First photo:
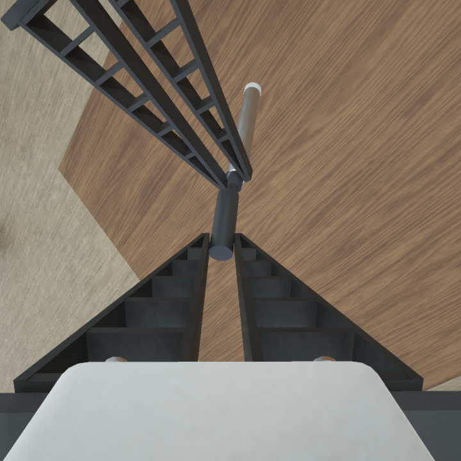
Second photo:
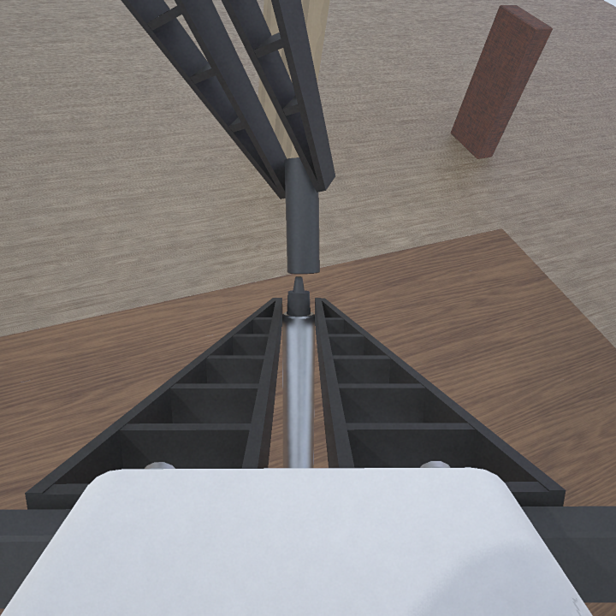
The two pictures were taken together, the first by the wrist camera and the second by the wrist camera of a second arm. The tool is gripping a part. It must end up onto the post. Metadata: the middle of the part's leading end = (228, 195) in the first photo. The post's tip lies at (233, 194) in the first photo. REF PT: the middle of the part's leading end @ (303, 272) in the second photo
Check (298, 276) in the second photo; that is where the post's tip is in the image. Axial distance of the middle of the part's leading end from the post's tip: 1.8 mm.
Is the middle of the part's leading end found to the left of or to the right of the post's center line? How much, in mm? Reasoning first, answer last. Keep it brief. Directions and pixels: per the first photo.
Leading end at (228, 195), post at (233, 194)
Gap along the axis ≈ 1.8 mm
Pushed straight on, it lands at (228, 193)
Its miss has a component of 4.3 px to the left
Scale that way ≈ 1.82 px/mm
Offset = 4.3 / 1.82 = 2.4 mm
=> Left, 2.4 mm

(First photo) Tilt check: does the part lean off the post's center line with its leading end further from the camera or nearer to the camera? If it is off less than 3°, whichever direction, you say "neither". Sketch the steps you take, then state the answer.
If it were straight, the part would be seen about 44° from end-on
It's seen about 45° from end-on
Its back end leans 45 - 44 = 1° further from the camera, so its leading end points nearer to the camera
=> neither

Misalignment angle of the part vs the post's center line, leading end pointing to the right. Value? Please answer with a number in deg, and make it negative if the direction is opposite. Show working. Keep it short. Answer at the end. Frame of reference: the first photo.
Leading end at (228, 195)
30 mm back along its center line: (222, 238)
If it were straight, that would be at (219, 236)
The difference has a component of 2.9 px to the right
At about 2.03 px/mm, that's 2.9 / 2.03 = 1.4 mm
Its back end leans asin(1.4 / 30) = 3° that way, so its leading end points to the left
=> -3
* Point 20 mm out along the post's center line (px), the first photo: (227, 220)
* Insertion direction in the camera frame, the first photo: [0.13, -0.74, 0.66]
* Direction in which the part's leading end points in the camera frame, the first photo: [0.09, -0.76, 0.64]
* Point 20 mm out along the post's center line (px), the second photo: (298, 221)
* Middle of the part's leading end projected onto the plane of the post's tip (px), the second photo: (303, 277)

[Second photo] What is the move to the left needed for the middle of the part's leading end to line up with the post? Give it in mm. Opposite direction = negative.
1.8

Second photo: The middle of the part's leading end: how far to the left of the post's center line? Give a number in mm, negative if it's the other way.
-1.8
